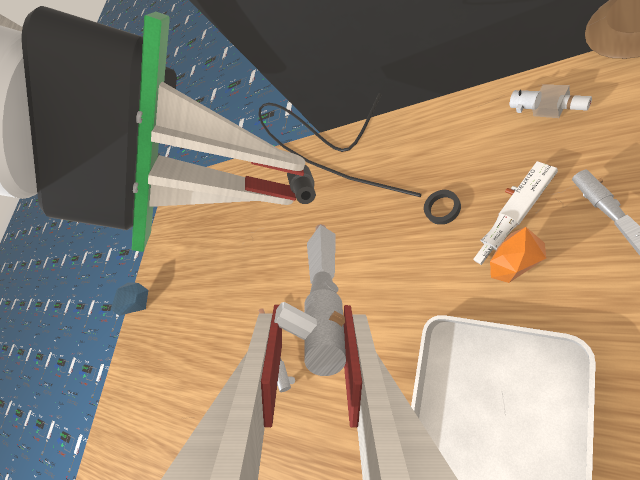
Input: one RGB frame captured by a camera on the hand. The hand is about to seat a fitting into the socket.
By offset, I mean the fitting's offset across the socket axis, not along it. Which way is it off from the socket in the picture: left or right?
Right
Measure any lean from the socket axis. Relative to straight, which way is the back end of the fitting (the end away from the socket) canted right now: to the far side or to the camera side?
Camera side
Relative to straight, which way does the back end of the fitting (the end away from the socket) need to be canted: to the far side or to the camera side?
Far side
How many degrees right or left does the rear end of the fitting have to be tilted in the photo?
6.8° right.
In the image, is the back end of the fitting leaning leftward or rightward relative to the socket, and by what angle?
Leftward, 6.8°
